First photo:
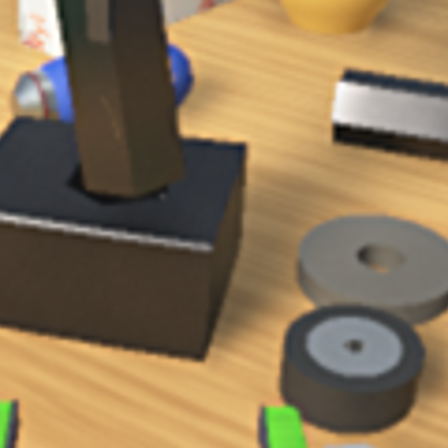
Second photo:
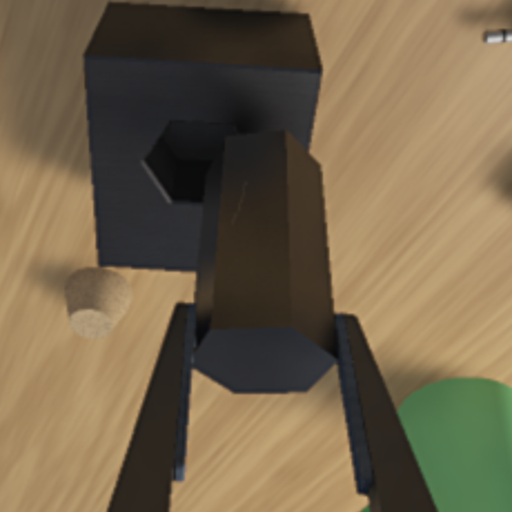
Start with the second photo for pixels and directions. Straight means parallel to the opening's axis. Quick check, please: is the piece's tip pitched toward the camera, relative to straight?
Yes
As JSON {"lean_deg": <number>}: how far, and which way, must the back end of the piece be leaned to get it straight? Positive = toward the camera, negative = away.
{"lean_deg": 9.1}
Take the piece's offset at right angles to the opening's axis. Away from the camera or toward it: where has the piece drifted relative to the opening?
Toward it
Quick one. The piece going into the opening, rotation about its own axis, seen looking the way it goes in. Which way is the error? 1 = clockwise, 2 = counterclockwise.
2
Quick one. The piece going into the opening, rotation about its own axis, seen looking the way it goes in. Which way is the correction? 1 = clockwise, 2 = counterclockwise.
1
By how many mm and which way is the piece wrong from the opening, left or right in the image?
14.8 mm right
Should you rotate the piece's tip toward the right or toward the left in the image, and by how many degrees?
Toward the left, 1.9°
